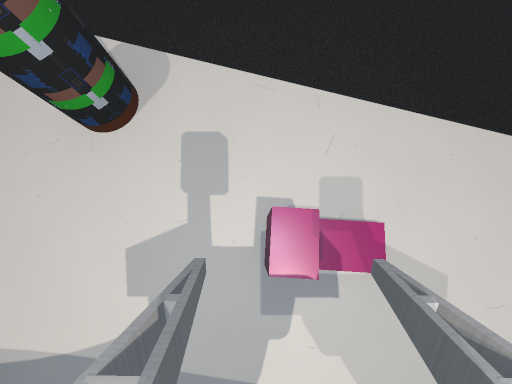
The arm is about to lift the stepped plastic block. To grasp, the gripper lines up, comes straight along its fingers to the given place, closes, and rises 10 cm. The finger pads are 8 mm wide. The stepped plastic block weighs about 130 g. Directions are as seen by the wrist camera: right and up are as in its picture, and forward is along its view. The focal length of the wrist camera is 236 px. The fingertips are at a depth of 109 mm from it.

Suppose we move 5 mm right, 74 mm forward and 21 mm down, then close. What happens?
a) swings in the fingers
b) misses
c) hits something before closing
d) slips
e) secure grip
e

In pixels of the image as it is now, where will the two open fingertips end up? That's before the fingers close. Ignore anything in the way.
(232, 262) and (332, 262)

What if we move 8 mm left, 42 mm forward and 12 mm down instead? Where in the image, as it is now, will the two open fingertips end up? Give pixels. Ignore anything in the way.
(208, 262) and (328, 263)

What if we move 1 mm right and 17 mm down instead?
(208, 301) and (374, 302)
